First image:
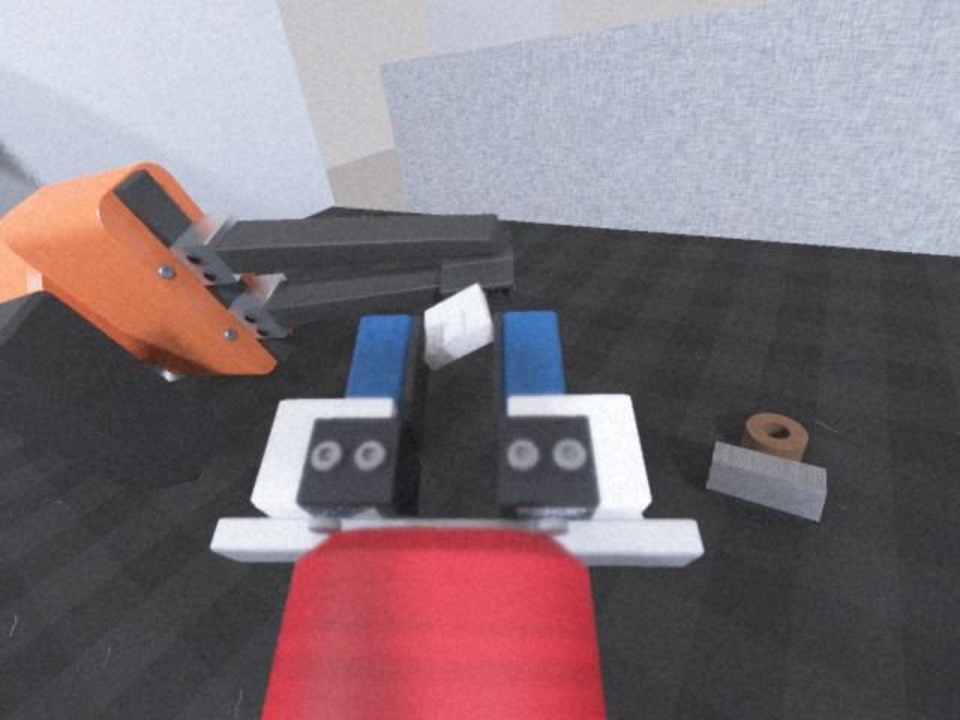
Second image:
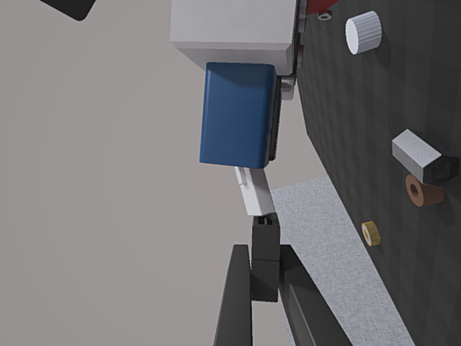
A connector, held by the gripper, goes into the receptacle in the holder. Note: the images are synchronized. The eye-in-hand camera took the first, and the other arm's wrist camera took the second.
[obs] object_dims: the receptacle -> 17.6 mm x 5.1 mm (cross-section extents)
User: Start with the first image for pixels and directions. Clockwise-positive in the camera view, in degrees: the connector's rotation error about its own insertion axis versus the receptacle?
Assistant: -17°
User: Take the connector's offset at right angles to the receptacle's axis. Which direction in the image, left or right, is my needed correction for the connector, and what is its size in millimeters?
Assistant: Right, 7.0 mm
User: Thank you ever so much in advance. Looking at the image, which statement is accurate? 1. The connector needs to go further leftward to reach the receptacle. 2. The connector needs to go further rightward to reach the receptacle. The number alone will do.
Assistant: 2
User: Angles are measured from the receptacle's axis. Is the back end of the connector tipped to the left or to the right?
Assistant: right
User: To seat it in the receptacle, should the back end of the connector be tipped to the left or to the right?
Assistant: left
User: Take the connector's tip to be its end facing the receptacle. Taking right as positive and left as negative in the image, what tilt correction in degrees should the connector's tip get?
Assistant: 5°
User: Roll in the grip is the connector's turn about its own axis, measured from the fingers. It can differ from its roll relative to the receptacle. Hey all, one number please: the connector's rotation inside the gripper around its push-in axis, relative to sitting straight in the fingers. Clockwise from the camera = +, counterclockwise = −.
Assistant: -25°
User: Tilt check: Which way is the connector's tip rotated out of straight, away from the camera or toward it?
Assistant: The tip is rotated 18° away from the camera.
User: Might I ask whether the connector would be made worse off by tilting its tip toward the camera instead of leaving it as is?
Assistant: No
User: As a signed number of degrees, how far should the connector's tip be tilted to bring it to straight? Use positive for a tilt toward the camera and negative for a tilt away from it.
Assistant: +18°
